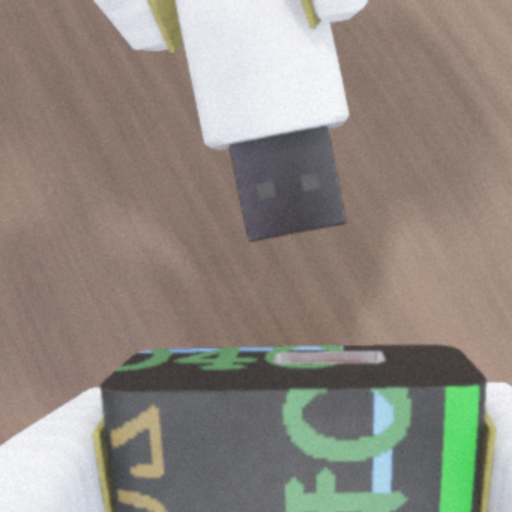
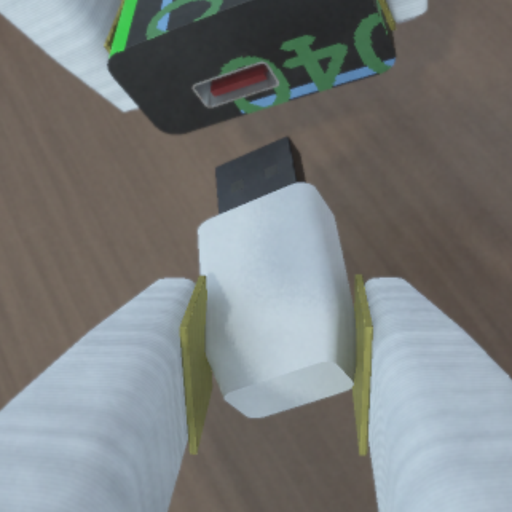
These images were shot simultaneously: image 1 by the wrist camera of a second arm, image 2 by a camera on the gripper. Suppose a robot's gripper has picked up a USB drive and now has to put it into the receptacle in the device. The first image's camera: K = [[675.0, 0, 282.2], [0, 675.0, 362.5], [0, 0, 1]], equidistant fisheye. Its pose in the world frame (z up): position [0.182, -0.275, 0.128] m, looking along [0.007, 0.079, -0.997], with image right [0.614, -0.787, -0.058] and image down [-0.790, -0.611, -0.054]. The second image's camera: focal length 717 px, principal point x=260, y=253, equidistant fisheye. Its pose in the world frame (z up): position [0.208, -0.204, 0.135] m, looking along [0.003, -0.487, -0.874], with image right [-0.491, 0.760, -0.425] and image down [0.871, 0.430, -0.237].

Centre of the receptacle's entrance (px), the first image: x=329, y=357
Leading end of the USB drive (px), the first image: x=297, y=231
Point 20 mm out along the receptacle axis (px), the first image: x=326, y=192
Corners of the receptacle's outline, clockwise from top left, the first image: x=278, y=353, x=378, y=351, x=382, y=361, x=276, y=363
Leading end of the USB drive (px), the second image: x=257, y=160
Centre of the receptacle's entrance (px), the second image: x=235, y=85
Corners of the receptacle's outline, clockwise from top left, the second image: x=193, y=86, x=264, y=62, x=278, y=84, x=208, y=106
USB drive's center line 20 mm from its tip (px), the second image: x=272, y=268
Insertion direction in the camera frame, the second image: [0.04, -0.84, 0.54]
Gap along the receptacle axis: 15.3 mm
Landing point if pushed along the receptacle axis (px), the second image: x=261, y=87
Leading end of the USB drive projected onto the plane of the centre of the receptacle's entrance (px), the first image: x=300, y=353

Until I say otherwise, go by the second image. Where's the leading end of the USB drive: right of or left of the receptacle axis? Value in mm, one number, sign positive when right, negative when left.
4.1

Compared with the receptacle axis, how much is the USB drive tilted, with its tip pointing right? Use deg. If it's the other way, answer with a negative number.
-7.4

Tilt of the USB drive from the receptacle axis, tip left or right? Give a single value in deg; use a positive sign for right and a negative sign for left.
-7.4

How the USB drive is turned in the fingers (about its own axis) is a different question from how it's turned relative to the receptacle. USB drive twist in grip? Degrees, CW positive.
-23.7°

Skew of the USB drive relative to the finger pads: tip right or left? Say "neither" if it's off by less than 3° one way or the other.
Left

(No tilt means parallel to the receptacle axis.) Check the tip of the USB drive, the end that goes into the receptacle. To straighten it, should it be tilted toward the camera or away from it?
Toward the camera

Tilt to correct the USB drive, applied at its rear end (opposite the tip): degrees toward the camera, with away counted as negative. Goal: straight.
-6.3°

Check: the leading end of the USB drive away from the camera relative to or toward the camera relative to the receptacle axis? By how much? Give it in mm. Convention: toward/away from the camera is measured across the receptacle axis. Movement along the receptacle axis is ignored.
Away, 0.1 mm

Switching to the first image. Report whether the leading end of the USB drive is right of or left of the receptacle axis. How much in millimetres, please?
Left, 3.5 mm
